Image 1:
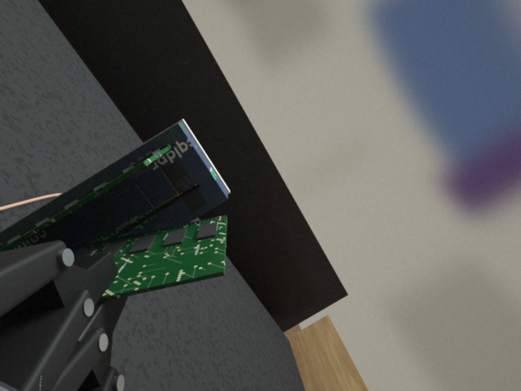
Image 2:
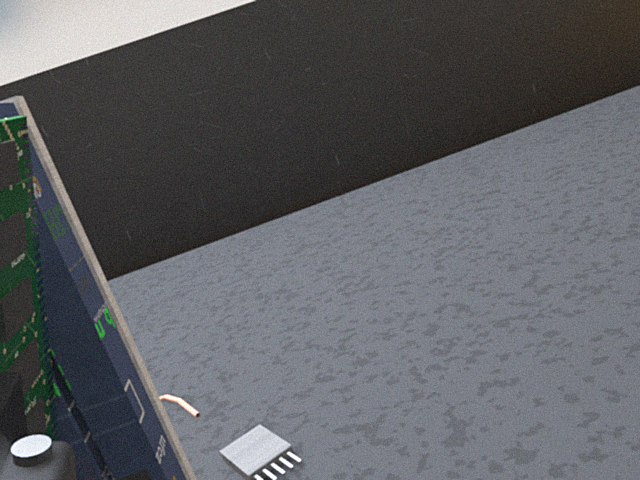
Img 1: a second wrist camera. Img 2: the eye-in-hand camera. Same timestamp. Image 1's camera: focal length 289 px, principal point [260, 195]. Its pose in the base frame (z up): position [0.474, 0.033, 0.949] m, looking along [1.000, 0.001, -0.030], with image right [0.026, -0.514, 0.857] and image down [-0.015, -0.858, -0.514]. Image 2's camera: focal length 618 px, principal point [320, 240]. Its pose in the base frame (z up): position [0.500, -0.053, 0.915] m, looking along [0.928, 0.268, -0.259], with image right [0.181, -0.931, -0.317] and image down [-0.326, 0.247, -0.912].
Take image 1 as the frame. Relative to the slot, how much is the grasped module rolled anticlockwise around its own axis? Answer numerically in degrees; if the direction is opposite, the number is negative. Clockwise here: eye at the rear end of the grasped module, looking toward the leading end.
-20

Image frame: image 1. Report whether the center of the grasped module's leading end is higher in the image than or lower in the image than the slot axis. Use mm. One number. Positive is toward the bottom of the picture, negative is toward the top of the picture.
-0.2

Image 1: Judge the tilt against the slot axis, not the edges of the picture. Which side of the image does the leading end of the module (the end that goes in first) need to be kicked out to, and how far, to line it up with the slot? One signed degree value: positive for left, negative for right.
2°
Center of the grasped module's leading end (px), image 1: [132, 235]
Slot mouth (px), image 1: [117, 235]
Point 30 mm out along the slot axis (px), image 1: [91, 266]
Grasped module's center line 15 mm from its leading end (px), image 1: [121, 249]
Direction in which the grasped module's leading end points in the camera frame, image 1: [-0.10, -0.27, 0.96]
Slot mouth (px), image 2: [44, 352]
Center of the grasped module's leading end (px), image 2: [44, 324]
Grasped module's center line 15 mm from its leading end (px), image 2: [20, 353]
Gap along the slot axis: 1.7 mm
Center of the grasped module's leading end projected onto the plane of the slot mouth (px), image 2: [46, 321]
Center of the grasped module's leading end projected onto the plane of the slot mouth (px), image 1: [133, 234]

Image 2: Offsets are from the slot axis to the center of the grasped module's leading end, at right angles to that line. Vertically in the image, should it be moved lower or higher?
Lower

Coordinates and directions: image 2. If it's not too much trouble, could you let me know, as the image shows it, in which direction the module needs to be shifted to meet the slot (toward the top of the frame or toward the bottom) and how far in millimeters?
Toward the bottom of the frame, 7.6 mm
